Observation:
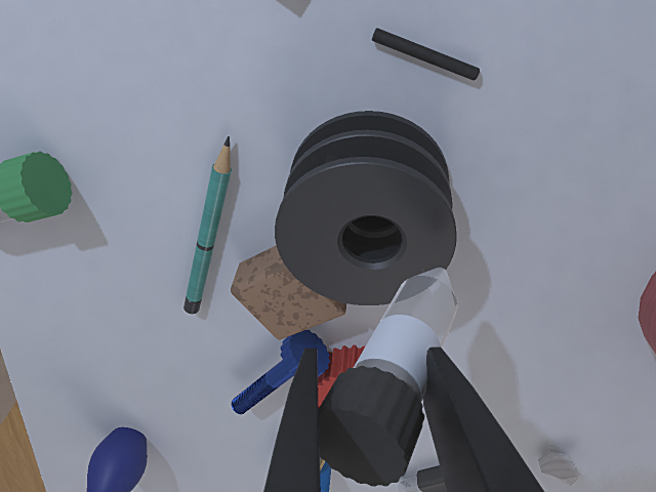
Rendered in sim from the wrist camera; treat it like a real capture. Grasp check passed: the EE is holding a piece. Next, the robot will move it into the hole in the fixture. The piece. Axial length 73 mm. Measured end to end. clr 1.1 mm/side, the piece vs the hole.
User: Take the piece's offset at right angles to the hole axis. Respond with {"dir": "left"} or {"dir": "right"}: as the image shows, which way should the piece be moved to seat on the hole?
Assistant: {"dir": "left"}

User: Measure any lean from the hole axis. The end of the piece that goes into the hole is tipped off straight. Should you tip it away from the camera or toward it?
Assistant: toward

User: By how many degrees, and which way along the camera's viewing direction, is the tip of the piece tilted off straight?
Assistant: 9° away from the camera

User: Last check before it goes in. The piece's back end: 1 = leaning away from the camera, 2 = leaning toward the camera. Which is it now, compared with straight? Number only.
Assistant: 2

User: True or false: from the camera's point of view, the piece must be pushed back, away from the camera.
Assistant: False

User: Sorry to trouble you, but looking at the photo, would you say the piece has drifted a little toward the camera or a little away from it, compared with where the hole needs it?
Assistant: away

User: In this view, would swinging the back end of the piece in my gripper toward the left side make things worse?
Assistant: Yes

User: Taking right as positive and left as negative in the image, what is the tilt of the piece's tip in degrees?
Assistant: 18°

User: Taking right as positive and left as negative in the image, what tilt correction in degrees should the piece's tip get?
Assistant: -18°
